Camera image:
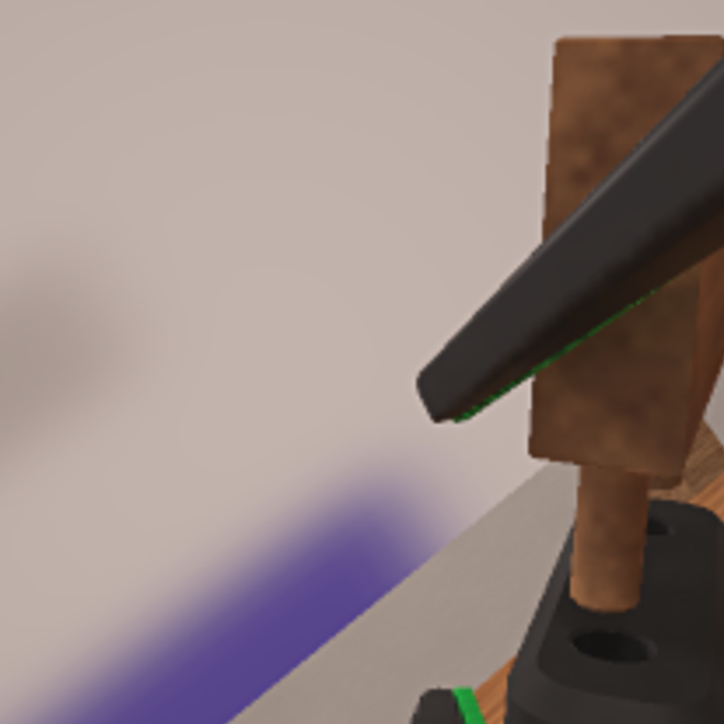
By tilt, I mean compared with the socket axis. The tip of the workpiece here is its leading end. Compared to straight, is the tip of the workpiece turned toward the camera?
No
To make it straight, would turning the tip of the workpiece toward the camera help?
Yes
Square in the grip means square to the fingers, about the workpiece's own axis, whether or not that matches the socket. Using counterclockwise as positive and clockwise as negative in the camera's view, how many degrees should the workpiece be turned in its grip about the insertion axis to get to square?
-24°
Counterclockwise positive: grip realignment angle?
-24°
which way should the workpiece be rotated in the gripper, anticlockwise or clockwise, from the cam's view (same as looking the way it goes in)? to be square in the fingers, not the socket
clockwise
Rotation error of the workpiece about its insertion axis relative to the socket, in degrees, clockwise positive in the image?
+3
